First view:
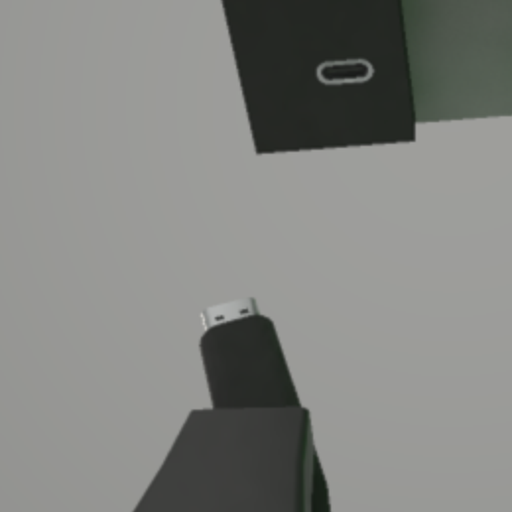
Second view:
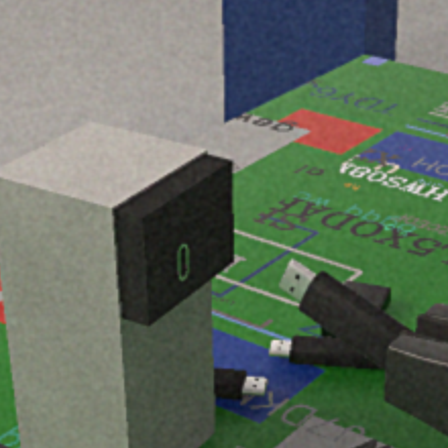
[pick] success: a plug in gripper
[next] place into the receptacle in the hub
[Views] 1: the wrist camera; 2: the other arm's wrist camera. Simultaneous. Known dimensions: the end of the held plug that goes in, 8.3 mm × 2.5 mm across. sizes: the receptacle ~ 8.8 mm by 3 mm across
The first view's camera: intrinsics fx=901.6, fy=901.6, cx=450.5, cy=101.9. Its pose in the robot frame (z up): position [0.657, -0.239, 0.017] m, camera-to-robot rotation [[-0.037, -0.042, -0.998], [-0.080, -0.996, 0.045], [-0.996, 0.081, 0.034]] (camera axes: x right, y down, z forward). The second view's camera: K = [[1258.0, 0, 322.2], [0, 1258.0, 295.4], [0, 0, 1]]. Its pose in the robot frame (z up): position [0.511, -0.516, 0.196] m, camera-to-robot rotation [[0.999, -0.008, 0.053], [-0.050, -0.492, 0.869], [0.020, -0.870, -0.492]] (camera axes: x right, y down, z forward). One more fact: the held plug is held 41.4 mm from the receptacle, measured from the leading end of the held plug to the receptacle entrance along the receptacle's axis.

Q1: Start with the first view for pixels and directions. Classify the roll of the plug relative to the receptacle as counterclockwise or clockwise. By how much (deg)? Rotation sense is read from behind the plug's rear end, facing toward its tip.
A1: Clockwise, 4°
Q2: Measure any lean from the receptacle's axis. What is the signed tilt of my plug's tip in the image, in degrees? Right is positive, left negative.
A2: -20°
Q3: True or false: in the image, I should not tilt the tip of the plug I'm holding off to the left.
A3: True
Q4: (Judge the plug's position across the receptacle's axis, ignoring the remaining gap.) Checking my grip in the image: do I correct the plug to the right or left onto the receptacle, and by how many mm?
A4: Right, 8.8 mm
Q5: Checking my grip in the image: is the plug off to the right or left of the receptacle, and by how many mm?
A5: Left, 8.8 mm
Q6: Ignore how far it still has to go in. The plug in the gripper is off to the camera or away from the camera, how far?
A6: Away from the camera, 23.3 mm.
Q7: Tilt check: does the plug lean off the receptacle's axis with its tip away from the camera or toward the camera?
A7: Away
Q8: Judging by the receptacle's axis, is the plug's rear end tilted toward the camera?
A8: Yes
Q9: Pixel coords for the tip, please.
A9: (229, 307)
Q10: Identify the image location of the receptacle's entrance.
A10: (344, 71)
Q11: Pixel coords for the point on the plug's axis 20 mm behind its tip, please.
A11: (254, 397)
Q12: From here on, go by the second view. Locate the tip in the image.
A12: (285, 273)
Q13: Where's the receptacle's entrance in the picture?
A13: (183, 262)
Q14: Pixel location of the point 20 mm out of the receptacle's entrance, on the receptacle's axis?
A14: (248, 281)
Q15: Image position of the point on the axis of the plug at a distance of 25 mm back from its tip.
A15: (374, 334)
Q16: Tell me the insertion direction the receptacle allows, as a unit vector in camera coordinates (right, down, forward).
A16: [-0.88, -0.25, 0.41]
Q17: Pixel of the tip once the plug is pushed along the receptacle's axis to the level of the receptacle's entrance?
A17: (138, 231)
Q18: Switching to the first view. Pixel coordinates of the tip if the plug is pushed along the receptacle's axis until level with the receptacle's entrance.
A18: (272, 162)
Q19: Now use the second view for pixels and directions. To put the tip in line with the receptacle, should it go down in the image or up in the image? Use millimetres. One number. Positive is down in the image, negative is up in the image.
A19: 4.3
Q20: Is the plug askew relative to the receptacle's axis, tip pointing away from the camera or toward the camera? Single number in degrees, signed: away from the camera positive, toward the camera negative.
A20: -11
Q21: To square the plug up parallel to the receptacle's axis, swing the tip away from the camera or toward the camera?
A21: Away
